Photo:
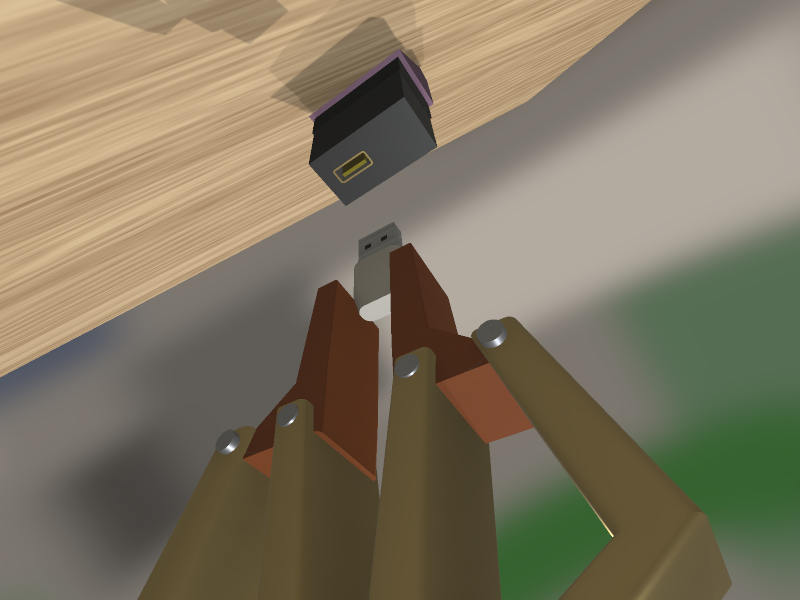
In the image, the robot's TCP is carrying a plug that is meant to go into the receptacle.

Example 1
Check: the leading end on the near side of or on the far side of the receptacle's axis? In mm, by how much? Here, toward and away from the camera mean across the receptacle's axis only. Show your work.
Leading end at (379, 236), receptacle at (352, 167)
Gap along the axis ≈ 36.6 mm
Pushed straight in, it lands at (376, 174)
Its miss has a component of 7.0 px to the far side
Scale that way ≈ 2.67 px/mm
Offset = 7.0 / 2.67 = 2.6 mm
=> Far side, 2.6 mm
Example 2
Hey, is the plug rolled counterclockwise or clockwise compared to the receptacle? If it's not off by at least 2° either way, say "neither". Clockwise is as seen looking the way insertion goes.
Clockwise
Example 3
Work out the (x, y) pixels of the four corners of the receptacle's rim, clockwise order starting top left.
(334, 171), (363, 152), (371, 162), (343, 182)
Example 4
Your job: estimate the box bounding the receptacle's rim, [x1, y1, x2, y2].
[334, 152, 371, 182]
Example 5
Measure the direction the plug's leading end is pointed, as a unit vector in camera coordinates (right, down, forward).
[-0.05, -0.67, 0.74]
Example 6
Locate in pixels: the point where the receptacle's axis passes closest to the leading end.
(351, 228)
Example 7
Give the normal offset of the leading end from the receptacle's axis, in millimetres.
8.6 mm
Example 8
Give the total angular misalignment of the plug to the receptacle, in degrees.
0°
